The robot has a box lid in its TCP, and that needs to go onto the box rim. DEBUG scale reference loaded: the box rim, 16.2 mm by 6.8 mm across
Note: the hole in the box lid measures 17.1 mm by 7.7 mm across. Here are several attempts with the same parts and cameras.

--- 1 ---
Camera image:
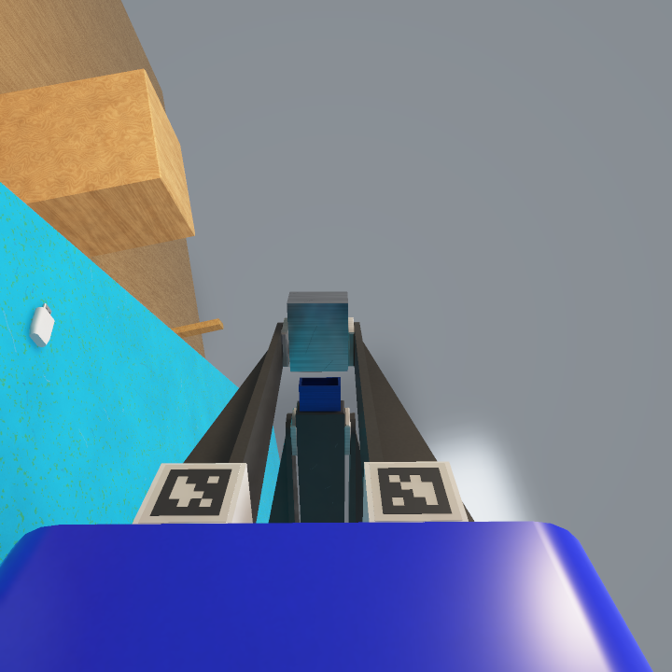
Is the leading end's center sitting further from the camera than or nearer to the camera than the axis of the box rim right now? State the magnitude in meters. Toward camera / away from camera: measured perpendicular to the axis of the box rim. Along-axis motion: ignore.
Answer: 0.0000 m
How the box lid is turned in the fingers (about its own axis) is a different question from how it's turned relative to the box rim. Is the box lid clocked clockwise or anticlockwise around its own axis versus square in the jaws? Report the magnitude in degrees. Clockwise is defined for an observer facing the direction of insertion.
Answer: 0 deg
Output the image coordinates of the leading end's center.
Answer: (319, 364)
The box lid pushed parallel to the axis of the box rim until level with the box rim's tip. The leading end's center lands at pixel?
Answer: (319, 381)

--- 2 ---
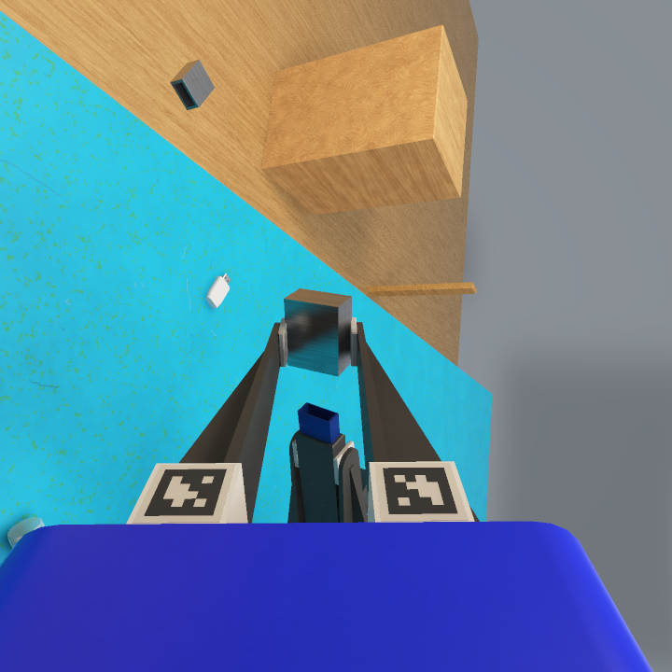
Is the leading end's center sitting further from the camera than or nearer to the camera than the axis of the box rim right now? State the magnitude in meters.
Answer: nearer, 0.0043 m
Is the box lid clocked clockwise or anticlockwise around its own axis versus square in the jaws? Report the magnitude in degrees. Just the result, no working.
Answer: clockwise, 25 deg
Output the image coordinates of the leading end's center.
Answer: (319, 364)
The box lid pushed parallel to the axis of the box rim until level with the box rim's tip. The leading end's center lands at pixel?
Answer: (324, 417)

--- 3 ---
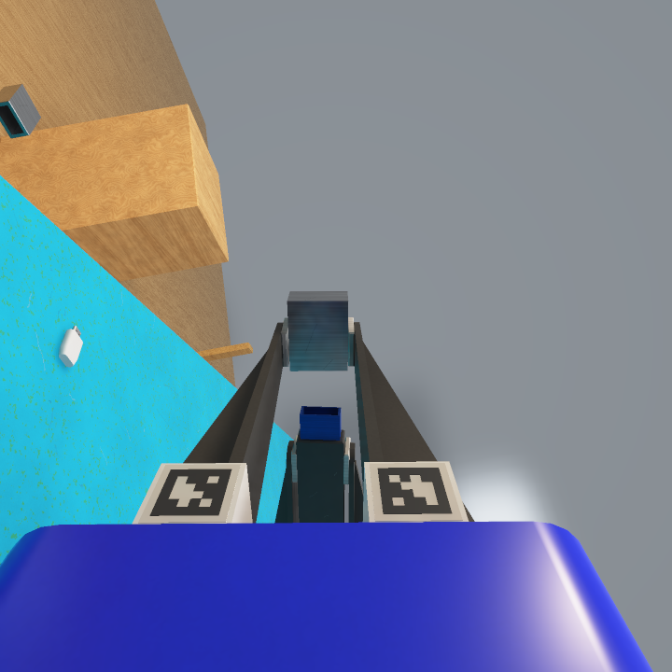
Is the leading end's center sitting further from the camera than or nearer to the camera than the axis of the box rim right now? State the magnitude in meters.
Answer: nearer, 0.0021 m
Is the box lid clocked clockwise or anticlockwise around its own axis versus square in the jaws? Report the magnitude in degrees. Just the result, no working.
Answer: 0 deg
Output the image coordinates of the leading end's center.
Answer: (319, 364)
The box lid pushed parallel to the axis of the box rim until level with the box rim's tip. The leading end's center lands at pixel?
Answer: (320, 413)

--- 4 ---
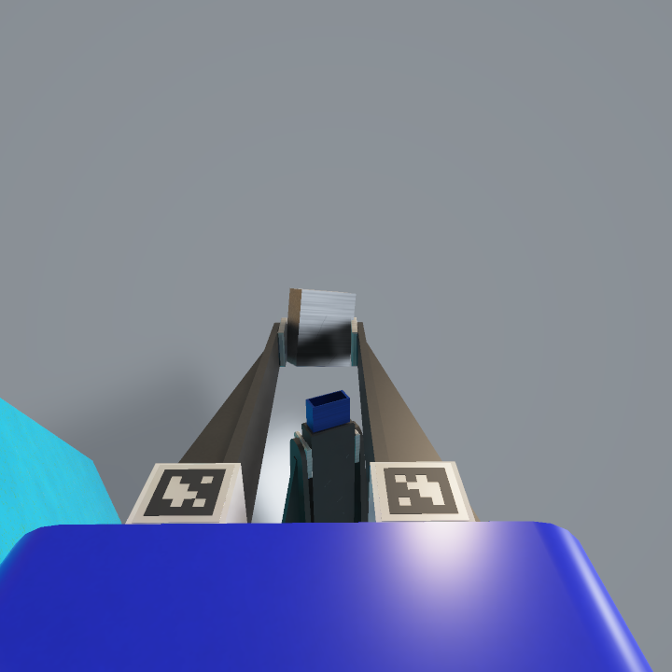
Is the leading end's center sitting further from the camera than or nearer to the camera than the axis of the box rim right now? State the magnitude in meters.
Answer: nearer, 0.0018 m
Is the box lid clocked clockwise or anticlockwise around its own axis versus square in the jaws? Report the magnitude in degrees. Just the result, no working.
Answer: anticlockwise, 26 deg
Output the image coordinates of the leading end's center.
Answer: (316, 363)
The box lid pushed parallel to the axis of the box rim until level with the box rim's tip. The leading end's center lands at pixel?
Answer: (317, 401)

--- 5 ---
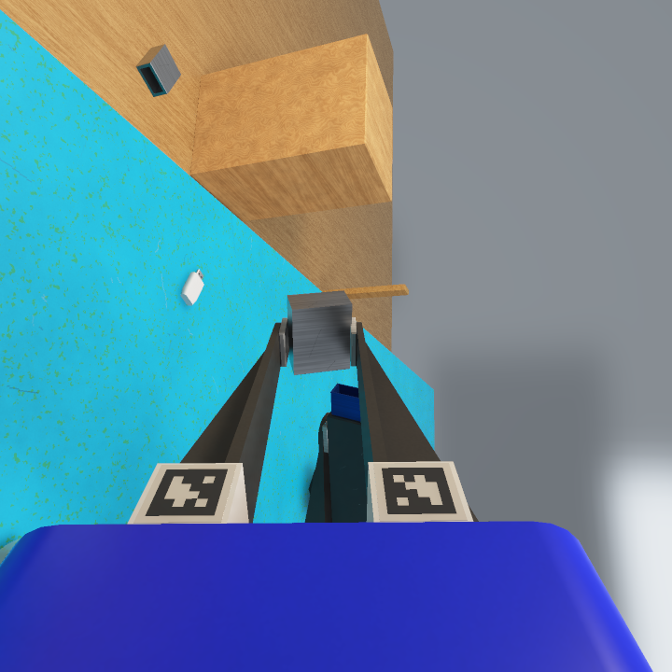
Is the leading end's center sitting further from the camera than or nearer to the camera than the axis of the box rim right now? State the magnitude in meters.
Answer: nearer, 0.0029 m
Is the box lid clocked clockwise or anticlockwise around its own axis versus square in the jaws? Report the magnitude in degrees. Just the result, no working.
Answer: anticlockwise, 13 deg
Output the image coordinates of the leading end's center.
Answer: (318, 364)
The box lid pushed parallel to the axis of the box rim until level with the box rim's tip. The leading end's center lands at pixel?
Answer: (320, 397)

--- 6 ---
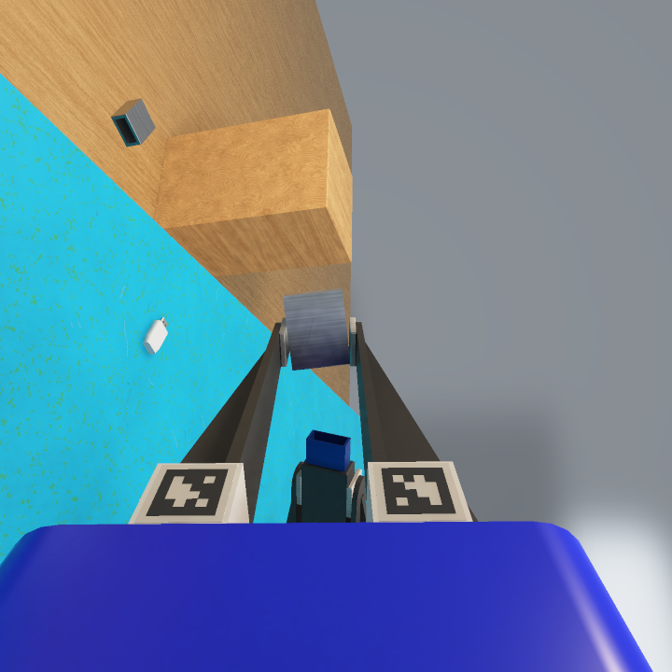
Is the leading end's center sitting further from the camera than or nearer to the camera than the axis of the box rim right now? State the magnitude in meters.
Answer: further, 0.0039 m
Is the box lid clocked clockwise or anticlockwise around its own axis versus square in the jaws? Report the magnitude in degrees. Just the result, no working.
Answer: anticlockwise, 1 deg
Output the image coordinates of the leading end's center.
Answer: (321, 364)
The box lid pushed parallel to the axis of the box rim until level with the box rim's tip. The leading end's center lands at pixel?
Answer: (321, 432)

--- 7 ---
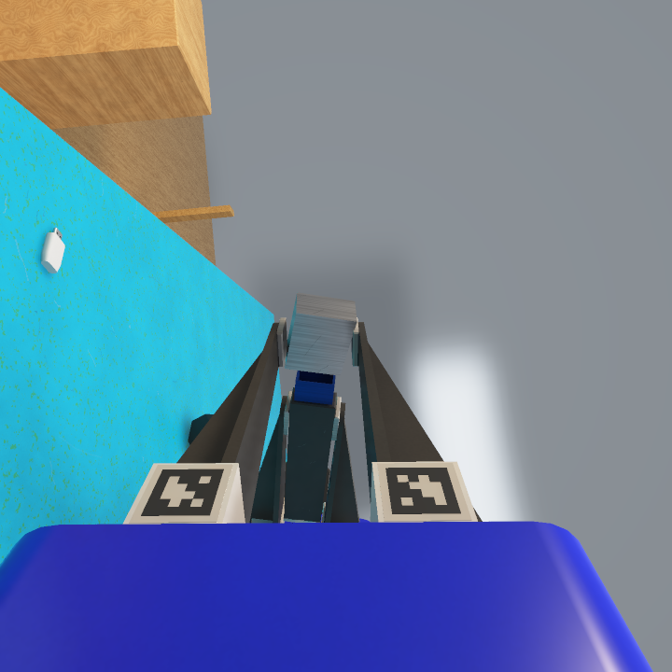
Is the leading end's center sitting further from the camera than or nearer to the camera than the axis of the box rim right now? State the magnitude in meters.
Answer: nearer, 0.0051 m
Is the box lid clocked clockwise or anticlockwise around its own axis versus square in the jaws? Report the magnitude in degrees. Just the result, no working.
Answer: anticlockwise, 2 deg
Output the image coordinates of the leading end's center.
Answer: (312, 361)
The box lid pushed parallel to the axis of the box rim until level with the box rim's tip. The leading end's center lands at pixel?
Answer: (310, 385)

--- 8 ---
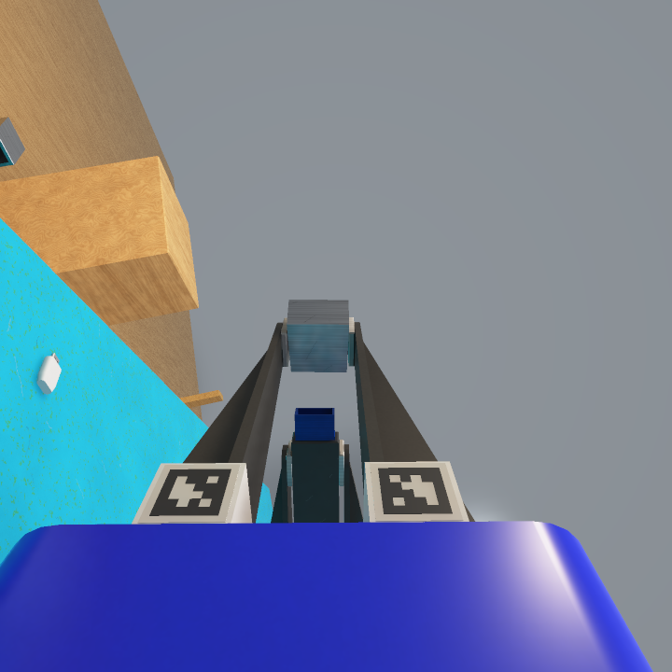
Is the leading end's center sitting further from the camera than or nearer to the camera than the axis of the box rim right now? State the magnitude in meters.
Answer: nearer, 0.0015 m
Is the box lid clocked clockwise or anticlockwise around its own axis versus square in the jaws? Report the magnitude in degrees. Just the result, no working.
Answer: 0 deg
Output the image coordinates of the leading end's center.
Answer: (319, 360)
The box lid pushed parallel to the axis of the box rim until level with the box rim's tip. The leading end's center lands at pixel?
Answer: (320, 412)
